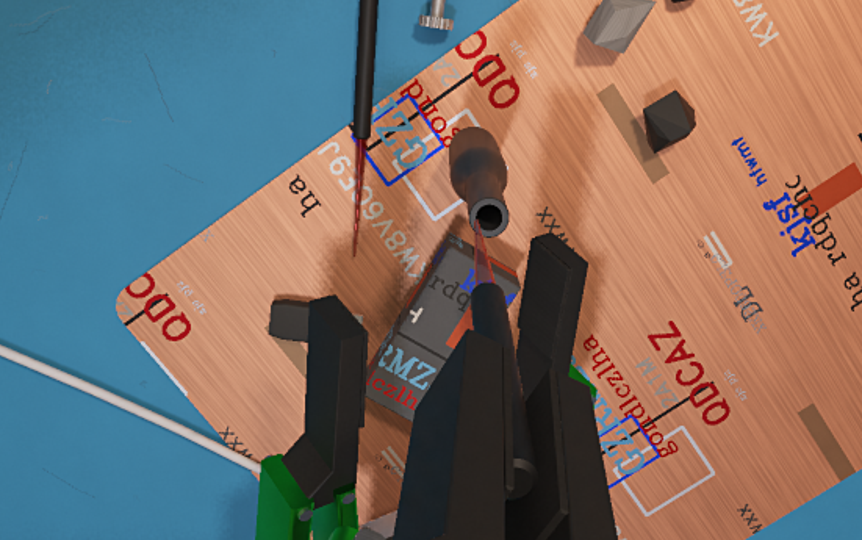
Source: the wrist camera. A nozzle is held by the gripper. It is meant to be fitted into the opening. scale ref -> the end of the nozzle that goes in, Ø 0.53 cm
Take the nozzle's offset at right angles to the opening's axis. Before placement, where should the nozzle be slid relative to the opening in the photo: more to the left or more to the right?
It should be slid more to the right.
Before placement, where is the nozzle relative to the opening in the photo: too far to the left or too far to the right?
It's too far to the left.
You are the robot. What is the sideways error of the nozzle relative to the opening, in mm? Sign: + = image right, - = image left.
-4.8 mm
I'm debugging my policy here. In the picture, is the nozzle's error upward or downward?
Upward
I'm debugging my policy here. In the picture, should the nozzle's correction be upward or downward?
Downward
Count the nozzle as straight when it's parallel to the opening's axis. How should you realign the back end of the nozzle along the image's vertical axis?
Tilt it up
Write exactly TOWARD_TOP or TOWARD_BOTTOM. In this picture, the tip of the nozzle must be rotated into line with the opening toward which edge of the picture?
TOWARD_BOTTOM
